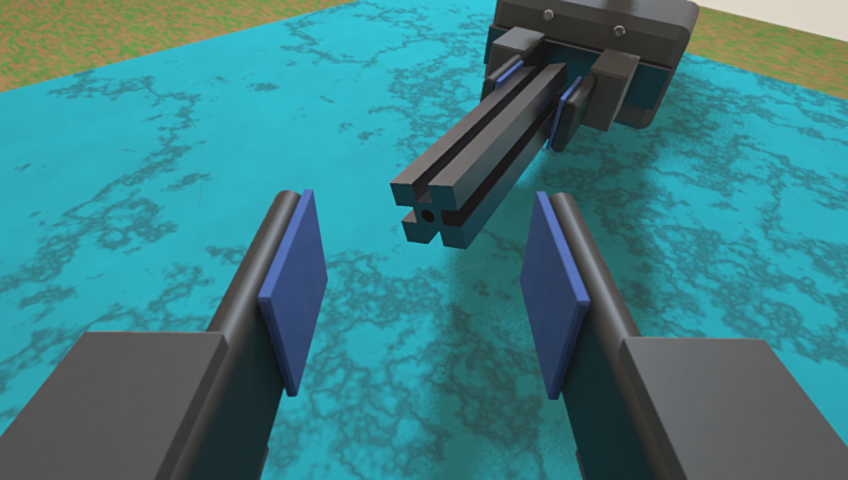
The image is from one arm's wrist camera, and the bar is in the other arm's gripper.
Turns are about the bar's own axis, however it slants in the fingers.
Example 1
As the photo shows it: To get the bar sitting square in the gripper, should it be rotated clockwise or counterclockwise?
clockwise
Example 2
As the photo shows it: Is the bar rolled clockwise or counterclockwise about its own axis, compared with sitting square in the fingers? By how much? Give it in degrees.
counterclockwise, 20°
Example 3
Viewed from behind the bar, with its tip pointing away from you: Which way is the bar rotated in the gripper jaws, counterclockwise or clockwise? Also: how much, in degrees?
clockwise, 20°
